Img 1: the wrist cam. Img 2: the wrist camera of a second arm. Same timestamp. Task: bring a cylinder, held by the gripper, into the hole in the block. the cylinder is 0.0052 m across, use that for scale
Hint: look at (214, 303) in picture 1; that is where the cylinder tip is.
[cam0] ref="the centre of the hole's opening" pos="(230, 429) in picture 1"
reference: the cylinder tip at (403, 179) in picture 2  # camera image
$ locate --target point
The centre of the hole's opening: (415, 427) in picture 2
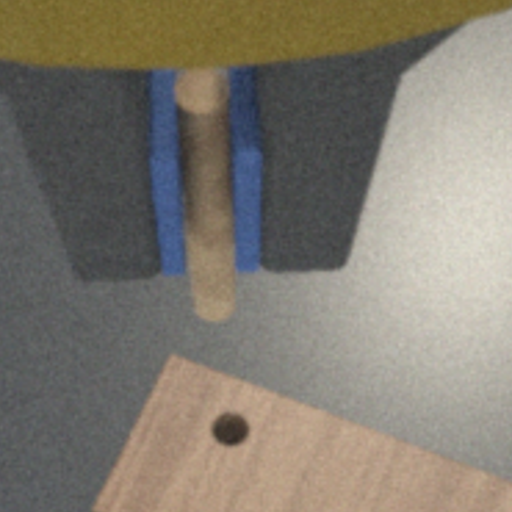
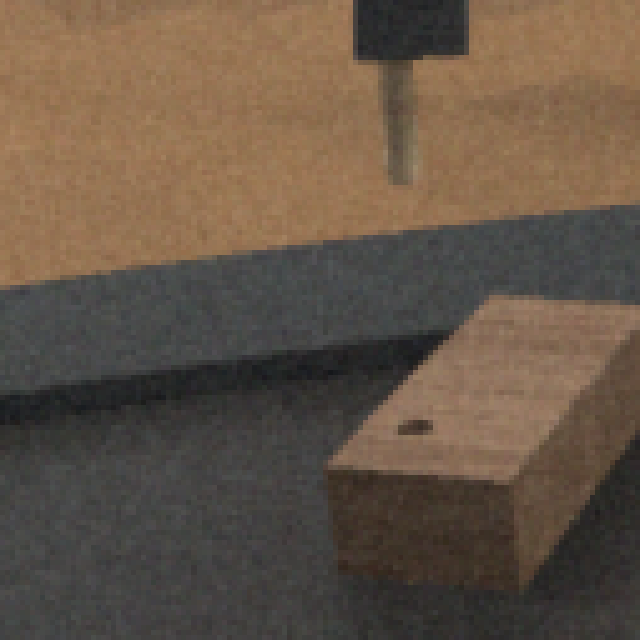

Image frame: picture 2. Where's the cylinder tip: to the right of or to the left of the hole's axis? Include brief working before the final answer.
Tip at (403, 179), hole at (415, 427)
Gap along the axis ≈ 39.3 mm
Pushed straight in, it lands at (427, 430)
Its miss has a component of 12.0 px to the right
Scale that way ≈ 6.64 px/mm
Offset = 12.0 / 6.64 = 1.8 mm
=> right

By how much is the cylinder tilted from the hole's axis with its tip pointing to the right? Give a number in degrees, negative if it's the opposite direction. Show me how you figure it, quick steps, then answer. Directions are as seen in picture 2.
Tip at (403, 179)
10 mm back along its center line: (398, 112)
If it were straight, that would be at (398, 112)
The difference has a component of 0.0 px to the left
At about 7.12 px/mm, that's 0.0 / 7.12 = 0.0 mm
Its upper end leans asin(0.0 / 10) = 0° that way
=> 0

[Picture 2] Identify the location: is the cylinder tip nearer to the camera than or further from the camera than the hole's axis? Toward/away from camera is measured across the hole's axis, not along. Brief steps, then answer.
Picture 2: tip at (403, 179), hole at (415, 427)
Picture 1: tip at (214, 303), hole at (230, 429)
Let g be the gap along the axis, d the offset away from picture 2's camera, and s the offset to the right in picture 2
s ≈ 1.8 mm
In picture 2 it looks 35.2 mm out along the axis: 0.91 g + 0.41 d = 35.2
In picture 1 it looks -1.6 mm across the axis (right is positive): 1.0 d + 0.02 s = -1.6
Solving: g = 39.4 mm, d = -1.6 mm
=> nearer
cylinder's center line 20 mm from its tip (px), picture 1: (208, 201)
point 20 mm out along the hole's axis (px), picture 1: (228, 366)
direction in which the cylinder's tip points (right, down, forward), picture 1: [0.03, 0.34, 0.94]
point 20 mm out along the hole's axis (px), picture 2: (402, 303)
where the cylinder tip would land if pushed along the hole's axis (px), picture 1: (220, 440)
